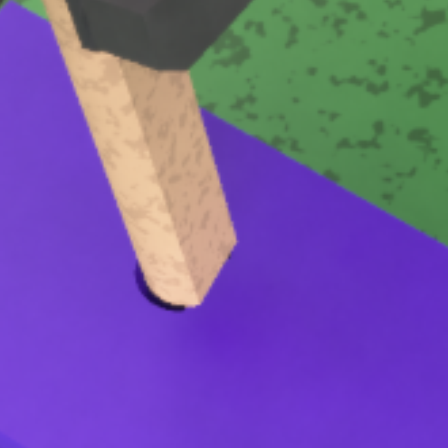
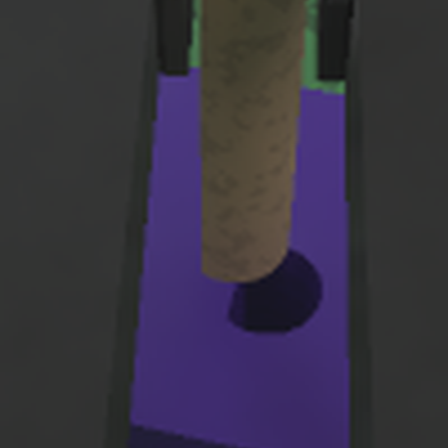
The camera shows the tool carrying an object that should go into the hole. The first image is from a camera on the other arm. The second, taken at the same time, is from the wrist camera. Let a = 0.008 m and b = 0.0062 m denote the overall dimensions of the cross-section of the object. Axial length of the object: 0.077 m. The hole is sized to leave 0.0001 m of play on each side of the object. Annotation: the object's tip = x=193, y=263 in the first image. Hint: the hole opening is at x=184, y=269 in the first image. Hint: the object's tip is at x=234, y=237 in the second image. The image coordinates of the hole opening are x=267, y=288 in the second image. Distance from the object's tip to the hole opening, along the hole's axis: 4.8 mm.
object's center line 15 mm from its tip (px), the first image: x=156, y=152
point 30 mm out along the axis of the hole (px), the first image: x=106, y=36
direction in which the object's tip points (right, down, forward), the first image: [0.01, 0.42, 0.91]
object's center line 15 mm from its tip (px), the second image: x=237, y=120
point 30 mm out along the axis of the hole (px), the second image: x=282, y=44
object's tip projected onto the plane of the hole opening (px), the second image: x=234, y=268
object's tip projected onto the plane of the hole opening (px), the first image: x=203, y=295
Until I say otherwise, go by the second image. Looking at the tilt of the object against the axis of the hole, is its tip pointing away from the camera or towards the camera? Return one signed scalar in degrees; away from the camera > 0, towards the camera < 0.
0
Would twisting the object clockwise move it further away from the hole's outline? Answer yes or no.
No
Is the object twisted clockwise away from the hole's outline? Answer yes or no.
No
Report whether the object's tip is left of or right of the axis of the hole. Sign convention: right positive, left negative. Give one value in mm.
-2.6
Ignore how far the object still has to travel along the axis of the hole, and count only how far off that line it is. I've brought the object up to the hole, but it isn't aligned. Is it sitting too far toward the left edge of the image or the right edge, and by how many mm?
The left edge, 2.6 mm
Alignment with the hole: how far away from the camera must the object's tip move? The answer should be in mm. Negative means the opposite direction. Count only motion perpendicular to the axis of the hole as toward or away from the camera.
-1.6
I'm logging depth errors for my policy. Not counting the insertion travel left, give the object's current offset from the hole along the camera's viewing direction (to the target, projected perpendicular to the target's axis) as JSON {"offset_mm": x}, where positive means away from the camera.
{"offset_mm": 1.6}
